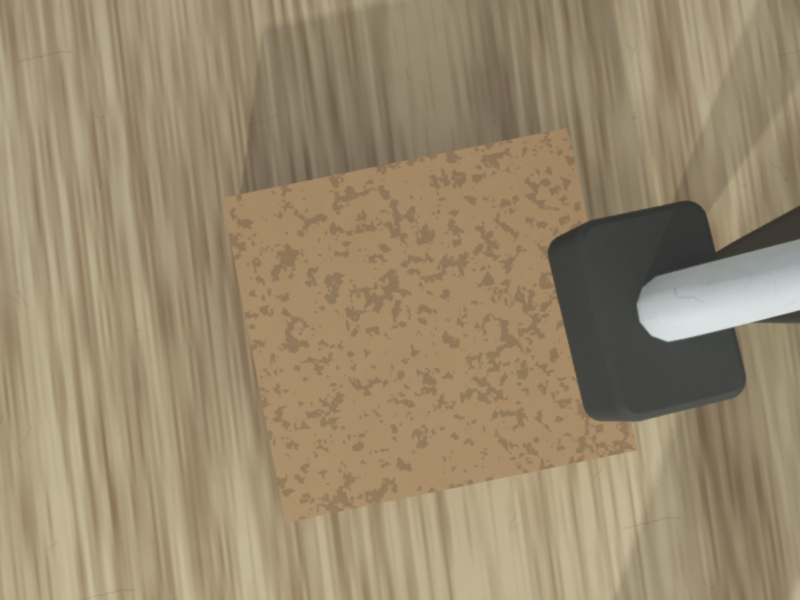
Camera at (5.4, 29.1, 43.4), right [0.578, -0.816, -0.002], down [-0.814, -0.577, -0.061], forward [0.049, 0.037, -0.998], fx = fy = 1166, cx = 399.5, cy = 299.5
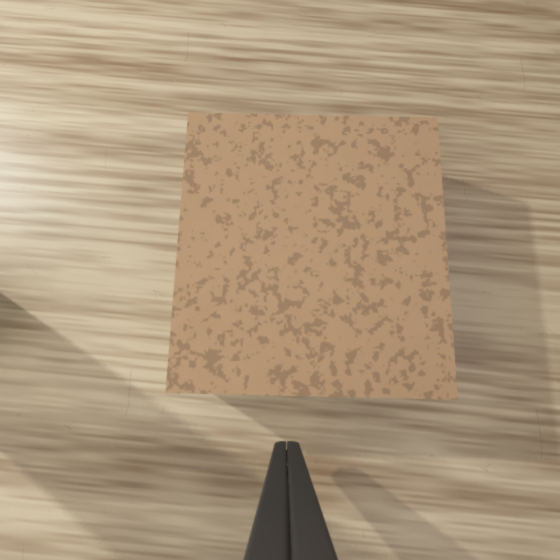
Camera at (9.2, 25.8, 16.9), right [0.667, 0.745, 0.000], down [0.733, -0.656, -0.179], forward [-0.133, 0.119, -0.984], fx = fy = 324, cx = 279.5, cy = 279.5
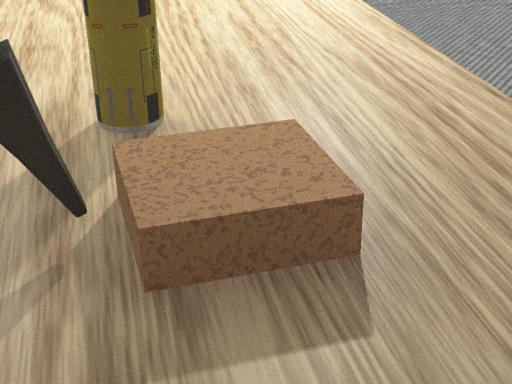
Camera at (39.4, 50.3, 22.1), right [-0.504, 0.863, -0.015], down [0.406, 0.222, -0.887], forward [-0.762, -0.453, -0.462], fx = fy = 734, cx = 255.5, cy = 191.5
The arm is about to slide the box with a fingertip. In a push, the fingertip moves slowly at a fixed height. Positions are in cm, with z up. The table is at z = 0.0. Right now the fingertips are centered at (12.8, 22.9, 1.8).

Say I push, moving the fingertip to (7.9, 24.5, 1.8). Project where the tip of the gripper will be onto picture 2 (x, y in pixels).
(240, 335)

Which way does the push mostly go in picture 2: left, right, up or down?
up

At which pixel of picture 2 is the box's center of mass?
(308, 256)

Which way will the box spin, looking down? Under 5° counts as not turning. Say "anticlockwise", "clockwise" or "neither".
clockwise

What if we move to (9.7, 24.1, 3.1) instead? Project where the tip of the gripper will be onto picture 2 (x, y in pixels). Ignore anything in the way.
(256, 374)

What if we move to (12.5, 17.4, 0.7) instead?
(189, 521)

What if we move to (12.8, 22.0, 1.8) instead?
(271, 461)

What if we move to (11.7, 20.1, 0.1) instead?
(224, 458)
